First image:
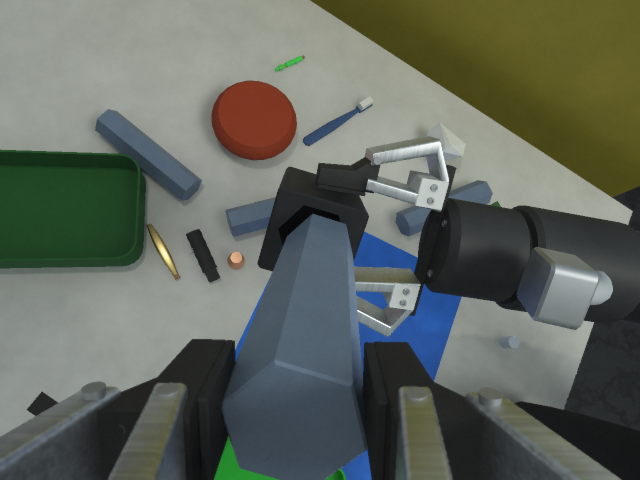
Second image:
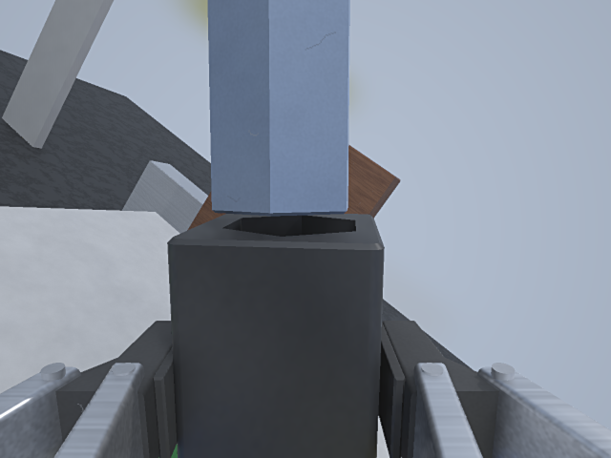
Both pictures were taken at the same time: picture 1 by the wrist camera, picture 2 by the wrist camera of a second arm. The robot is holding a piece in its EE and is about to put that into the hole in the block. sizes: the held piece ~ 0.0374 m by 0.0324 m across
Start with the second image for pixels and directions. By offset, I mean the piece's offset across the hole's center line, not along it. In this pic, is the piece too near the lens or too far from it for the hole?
Too near

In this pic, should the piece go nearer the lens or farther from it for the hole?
Farther

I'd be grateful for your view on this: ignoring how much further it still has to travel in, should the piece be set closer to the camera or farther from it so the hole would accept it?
farther

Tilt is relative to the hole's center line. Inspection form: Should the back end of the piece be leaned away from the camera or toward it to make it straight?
The back end should be leaned 3° toward the camera.

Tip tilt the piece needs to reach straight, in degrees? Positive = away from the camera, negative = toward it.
+3°

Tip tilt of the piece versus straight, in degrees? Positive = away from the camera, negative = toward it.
-3°

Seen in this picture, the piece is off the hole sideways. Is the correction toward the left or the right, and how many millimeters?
Toward the right, 2 mm
